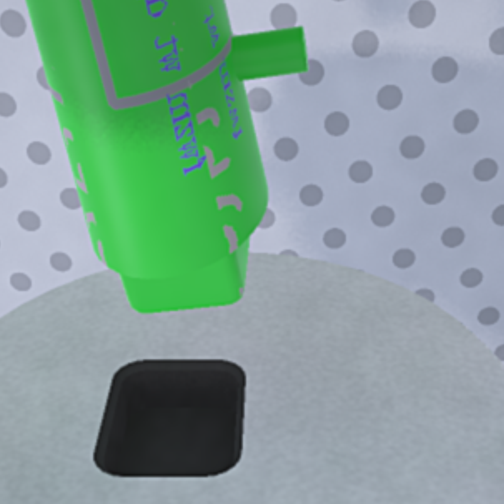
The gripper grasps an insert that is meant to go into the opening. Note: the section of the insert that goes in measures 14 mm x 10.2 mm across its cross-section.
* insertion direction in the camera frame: [0.01, 0.78, 0.63]
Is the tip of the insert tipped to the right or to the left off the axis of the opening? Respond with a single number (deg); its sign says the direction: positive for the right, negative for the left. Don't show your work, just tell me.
8
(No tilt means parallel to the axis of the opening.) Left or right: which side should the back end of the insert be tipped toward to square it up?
Right
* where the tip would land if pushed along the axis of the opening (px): [204, 384]
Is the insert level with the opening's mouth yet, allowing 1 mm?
no
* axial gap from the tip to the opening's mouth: 13.9 mm
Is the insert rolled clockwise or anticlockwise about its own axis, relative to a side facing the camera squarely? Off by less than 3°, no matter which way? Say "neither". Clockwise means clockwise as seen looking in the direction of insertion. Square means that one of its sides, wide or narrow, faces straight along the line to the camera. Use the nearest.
clockwise
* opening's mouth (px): [173, 413]
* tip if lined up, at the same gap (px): [160, 293]
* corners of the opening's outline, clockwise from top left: [123, 364], [239, 363], [232, 470], [98, 470]
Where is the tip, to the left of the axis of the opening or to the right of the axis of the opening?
right
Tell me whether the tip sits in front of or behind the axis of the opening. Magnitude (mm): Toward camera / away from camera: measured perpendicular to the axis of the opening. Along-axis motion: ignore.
4.0 mm behind
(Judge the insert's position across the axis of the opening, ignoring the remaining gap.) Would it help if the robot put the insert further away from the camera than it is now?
No
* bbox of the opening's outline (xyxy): [98, 363, 239, 470]
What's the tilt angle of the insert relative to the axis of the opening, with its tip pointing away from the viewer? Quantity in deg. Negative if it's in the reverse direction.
1
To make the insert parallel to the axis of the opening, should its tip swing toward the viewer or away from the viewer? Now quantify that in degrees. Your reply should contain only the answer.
1° toward
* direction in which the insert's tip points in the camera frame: [0.16, 0.75, 0.65]
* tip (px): [194, 266]
